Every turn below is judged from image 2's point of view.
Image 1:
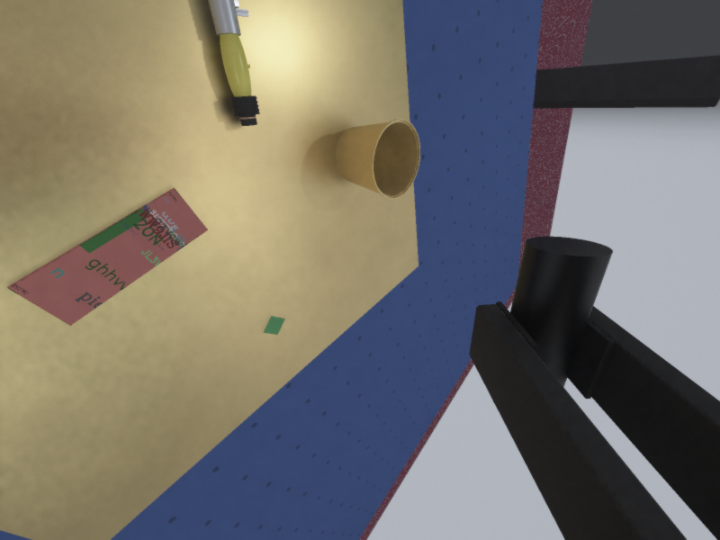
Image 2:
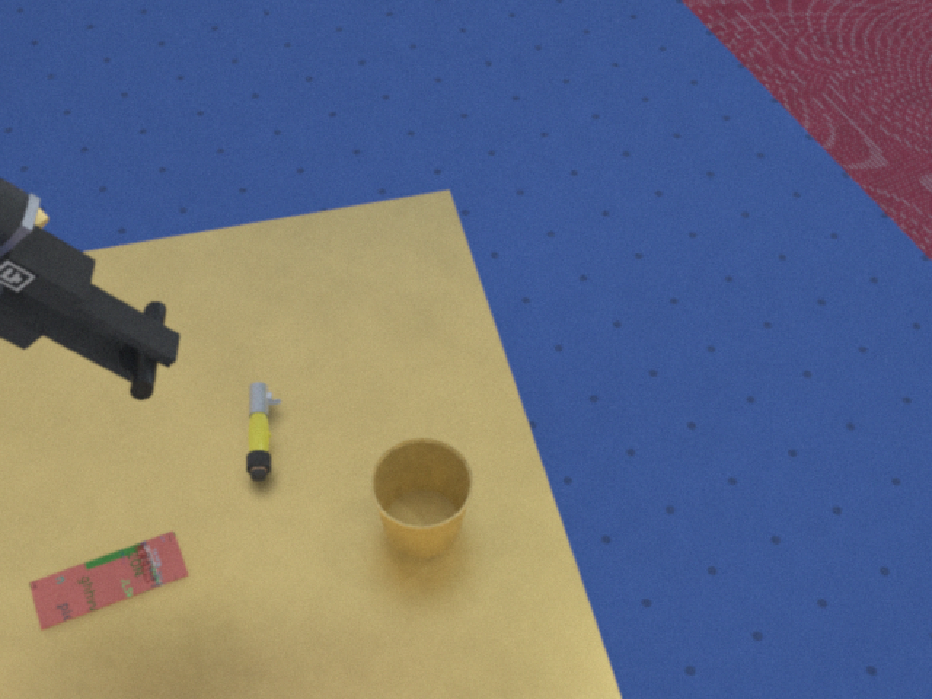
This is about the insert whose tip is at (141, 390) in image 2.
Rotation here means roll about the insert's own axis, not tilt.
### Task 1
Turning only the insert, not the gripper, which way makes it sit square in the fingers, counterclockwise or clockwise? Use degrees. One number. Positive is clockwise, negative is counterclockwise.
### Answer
+24
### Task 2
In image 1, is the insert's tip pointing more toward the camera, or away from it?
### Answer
Away
